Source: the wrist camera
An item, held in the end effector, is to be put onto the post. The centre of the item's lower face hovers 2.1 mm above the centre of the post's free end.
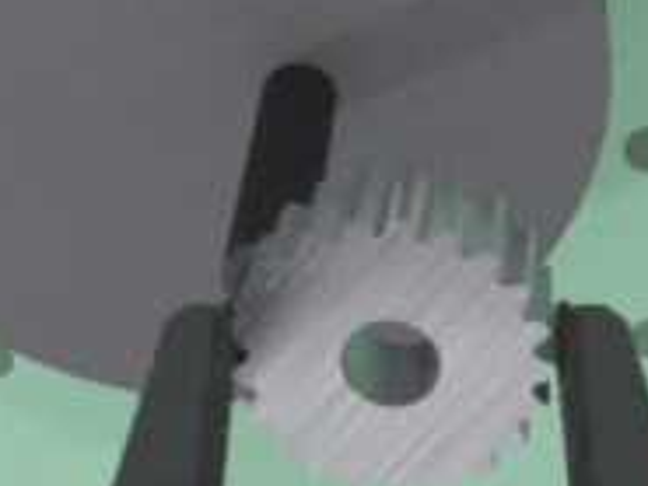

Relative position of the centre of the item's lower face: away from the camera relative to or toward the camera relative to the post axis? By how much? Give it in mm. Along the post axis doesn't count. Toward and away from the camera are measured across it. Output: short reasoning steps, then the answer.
Leading end at [402, 303], post at [263, 287]
Gap along the axis ≈ 2.1 mm
Pushed straight on, it lands at [404, 288]
Its miss has a component of 17.1 px toward the camera
Scale that way ≈ 8.7 px/mm
Offset = 17.1 / 8.7 = 2.0 mm
Answer: 2.0 mm toward
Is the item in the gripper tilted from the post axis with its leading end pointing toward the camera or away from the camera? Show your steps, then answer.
If it were straight, the item would be seen about 39° from end-on
It's seen about 32° from end-on
Its rear end leans 39 - 32 = 7° toward the camera, so its leading end points away from the camera
Answer: Away
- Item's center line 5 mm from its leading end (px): [396, 333]
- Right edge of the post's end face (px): [294, 291]
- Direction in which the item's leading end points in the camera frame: [0.11, -0.37, 0.92]
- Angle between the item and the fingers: 16°
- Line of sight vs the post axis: 39°
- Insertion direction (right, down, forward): [0.05, -0.49, 0.87]
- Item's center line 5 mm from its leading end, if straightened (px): [400, 339]
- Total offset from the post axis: 12.9 mm
